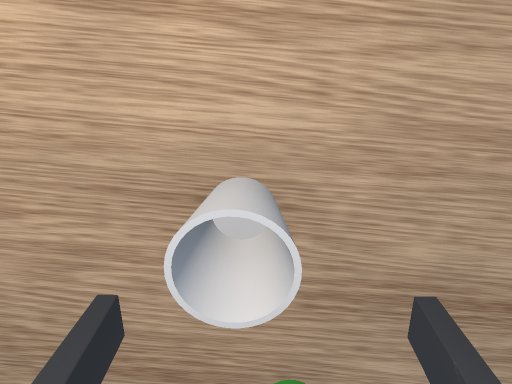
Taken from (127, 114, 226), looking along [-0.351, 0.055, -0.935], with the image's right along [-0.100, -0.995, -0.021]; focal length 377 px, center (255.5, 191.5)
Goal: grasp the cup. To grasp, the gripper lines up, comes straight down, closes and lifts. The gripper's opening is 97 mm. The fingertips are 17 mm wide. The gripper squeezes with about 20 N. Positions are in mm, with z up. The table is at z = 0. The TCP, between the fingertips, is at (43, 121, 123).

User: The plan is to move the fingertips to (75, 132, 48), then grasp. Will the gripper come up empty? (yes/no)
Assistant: yes

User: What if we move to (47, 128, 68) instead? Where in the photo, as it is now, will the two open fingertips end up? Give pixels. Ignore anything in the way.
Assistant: (147, 232) and (354, 232)

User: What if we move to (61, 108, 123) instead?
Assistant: (148, 267) and (455, 268)
